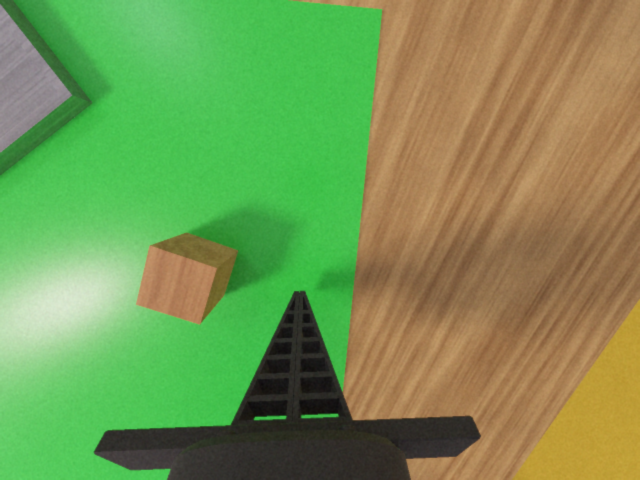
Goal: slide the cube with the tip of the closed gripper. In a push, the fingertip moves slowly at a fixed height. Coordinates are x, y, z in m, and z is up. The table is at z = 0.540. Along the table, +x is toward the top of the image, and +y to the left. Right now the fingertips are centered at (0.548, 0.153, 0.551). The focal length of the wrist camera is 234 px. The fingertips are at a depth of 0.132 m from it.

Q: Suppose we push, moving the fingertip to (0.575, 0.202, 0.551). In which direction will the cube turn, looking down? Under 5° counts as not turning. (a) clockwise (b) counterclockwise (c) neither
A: b

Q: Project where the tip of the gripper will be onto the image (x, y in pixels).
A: (207, 251)

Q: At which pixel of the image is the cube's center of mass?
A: (192, 274)

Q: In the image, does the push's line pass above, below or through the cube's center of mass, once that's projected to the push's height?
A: Above it

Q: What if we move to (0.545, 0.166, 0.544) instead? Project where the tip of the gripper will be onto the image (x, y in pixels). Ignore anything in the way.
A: (278, 297)

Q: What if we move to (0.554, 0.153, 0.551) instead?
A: (300, 287)

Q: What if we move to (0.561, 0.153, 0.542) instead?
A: (300, 270)

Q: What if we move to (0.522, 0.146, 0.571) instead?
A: (312, 363)

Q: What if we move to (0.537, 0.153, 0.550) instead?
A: (300, 313)
